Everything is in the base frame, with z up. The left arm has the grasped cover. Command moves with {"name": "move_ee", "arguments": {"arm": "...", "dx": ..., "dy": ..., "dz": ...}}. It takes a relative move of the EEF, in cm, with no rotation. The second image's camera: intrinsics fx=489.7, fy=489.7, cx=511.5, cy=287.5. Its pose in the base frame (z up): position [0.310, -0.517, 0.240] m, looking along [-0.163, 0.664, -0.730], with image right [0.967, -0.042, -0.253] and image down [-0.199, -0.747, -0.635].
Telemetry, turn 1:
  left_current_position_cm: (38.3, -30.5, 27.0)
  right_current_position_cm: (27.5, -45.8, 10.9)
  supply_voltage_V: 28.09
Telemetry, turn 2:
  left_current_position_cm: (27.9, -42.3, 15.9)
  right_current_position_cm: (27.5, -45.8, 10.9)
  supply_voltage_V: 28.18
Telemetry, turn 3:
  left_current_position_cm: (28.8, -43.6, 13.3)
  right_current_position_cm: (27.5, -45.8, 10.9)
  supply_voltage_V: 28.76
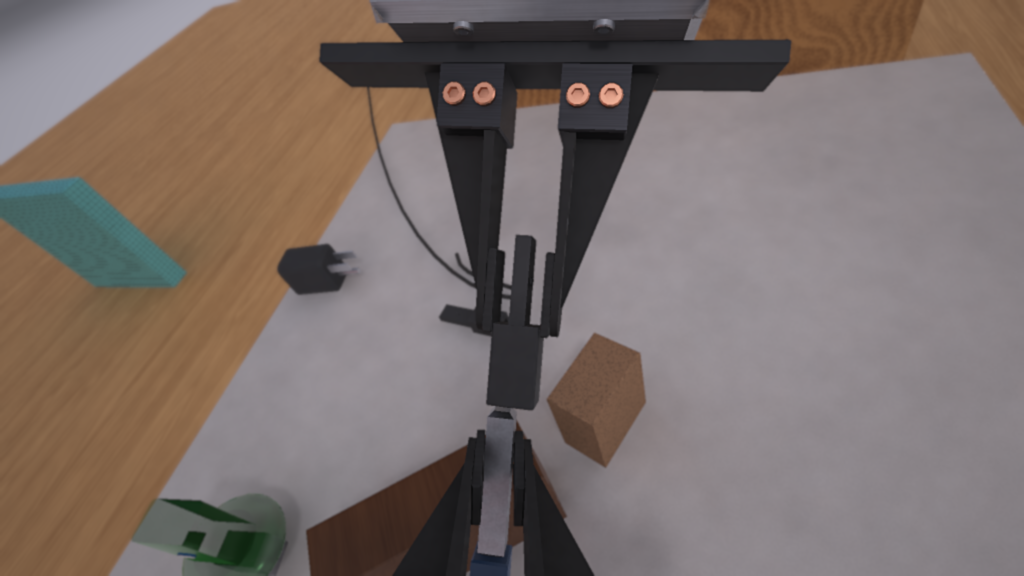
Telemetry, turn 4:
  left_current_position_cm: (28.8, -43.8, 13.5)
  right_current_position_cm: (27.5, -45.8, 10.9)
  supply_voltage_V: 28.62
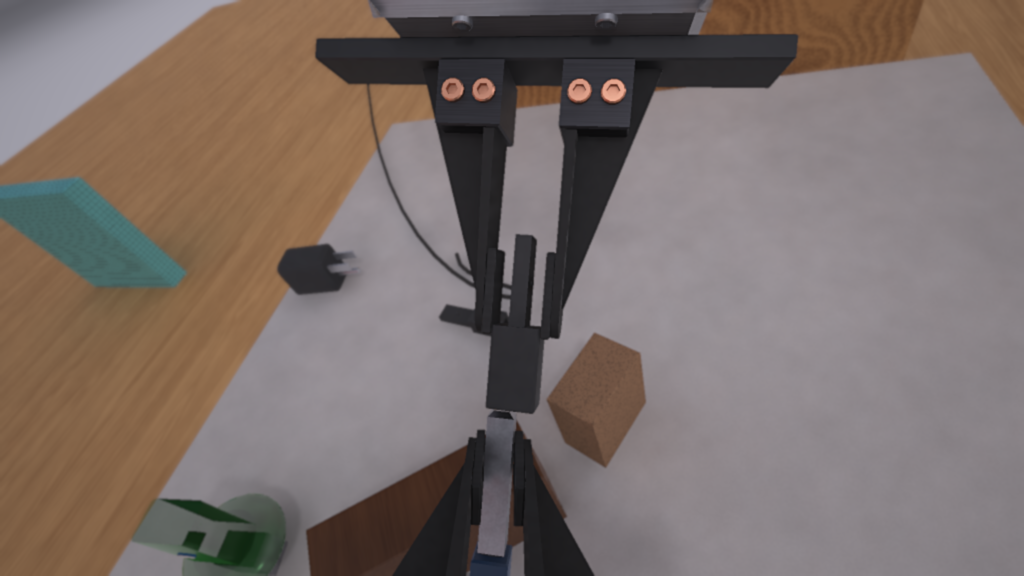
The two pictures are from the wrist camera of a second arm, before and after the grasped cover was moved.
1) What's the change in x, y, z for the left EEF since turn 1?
(-9.5, -13.3, -13.5)
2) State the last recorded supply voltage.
28.62 V
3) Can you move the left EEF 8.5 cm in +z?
{"name": "move_ee", "arguments": {"arm": "left", "dx": 0.0, "dy": 0.0, "dz": 8.5}}
